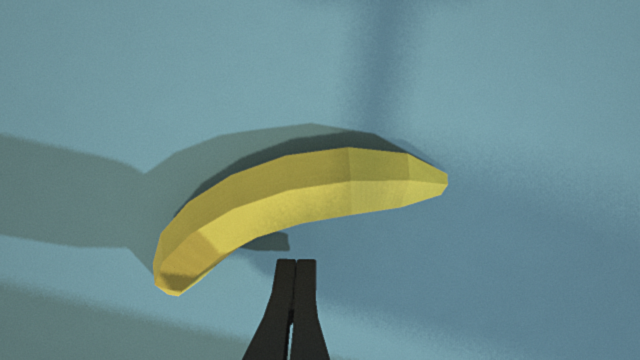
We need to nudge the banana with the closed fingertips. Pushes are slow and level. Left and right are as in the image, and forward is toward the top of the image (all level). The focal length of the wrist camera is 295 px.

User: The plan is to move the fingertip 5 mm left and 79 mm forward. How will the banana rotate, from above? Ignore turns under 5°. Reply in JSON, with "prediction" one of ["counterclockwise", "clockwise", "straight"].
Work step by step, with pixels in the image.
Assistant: The push goes from (297, 266) to (267, 70).
In the image, it goes mostly up.
The center of mass is at (262, 215).
The push's line passes right of the center of mass.
Pushing up, right of the center of mass, turns it counterclockwise.
Answer: {"prediction": "counterclockwise"}
